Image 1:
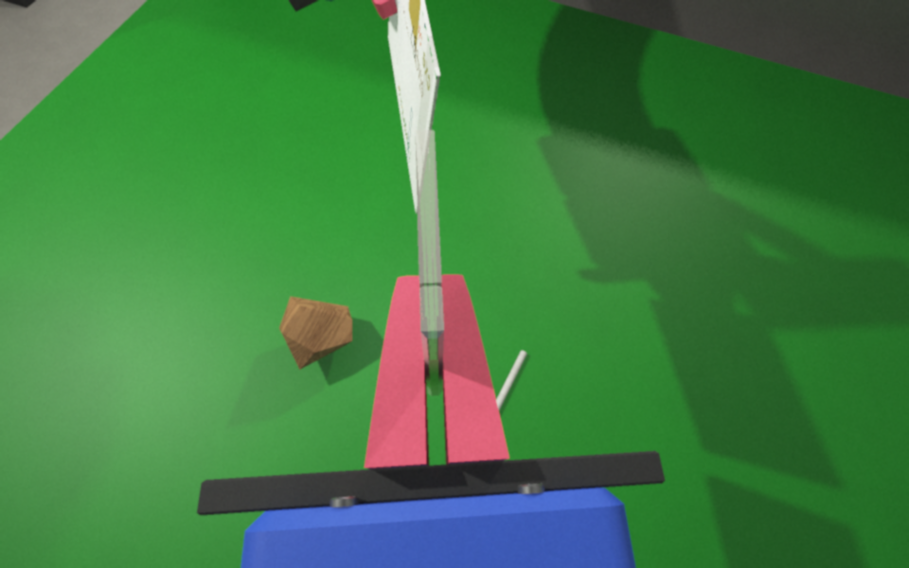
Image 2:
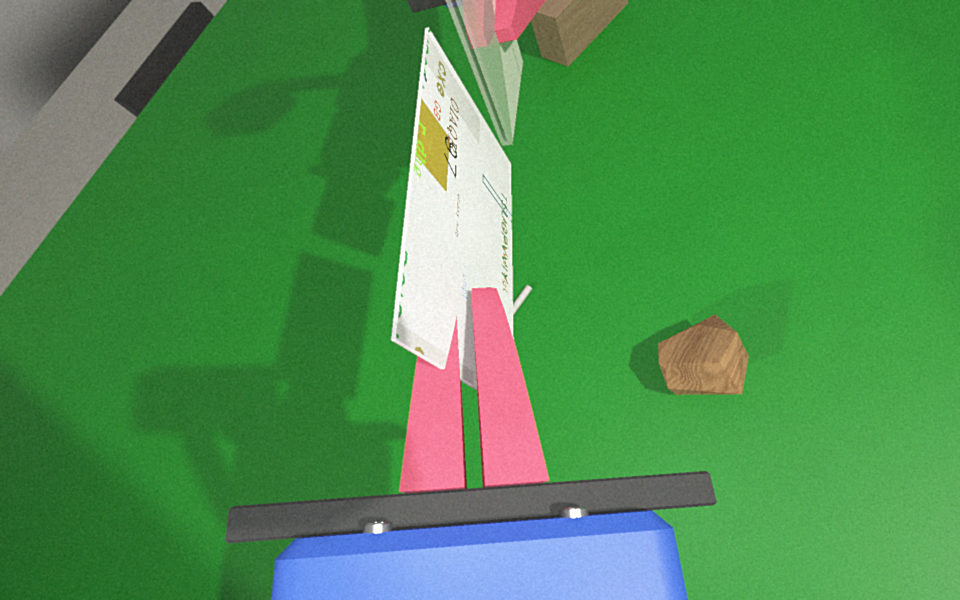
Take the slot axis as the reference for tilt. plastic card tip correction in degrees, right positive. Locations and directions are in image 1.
-6
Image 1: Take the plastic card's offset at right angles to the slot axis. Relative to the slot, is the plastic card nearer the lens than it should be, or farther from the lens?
Nearer
